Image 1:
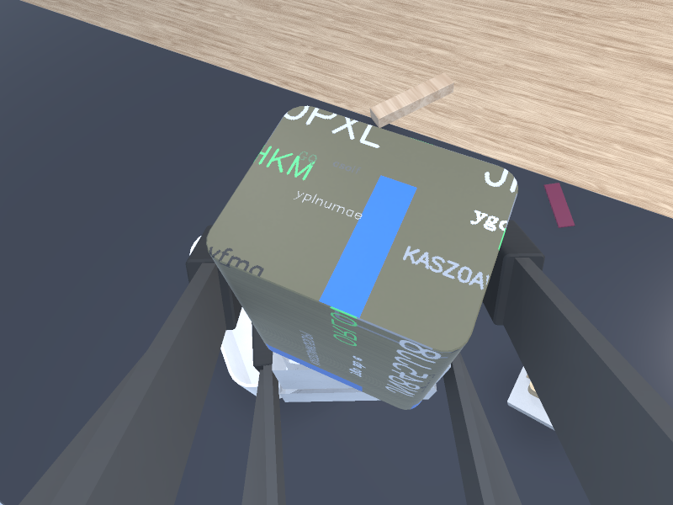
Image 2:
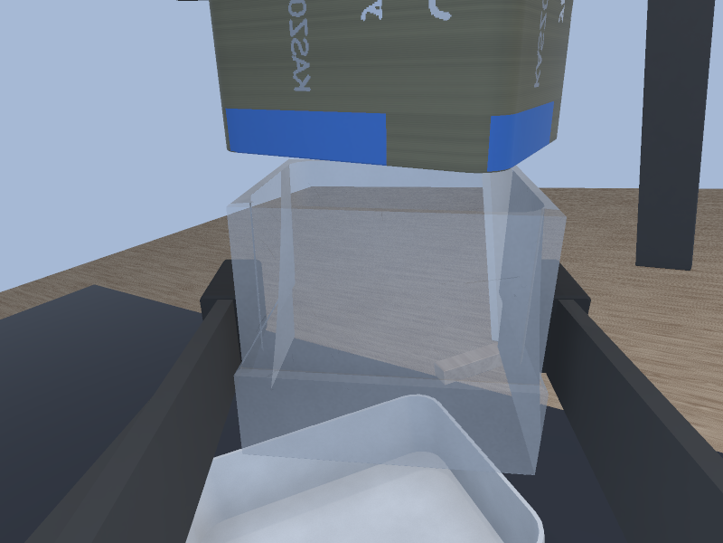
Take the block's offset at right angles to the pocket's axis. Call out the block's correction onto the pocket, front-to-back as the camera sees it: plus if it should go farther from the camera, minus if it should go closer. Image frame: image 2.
+10 mm
